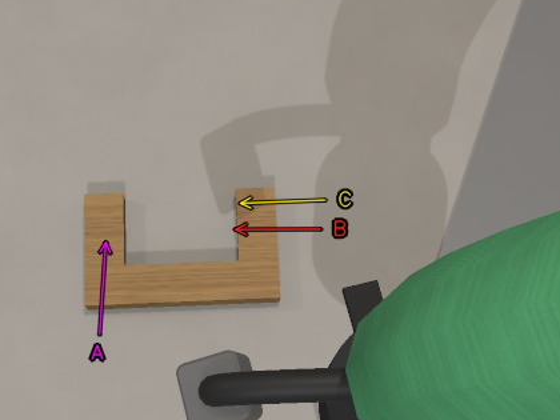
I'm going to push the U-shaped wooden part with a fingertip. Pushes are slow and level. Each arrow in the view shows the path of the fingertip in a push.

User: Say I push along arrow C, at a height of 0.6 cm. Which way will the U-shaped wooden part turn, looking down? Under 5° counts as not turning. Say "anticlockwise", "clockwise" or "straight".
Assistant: anticlockwise
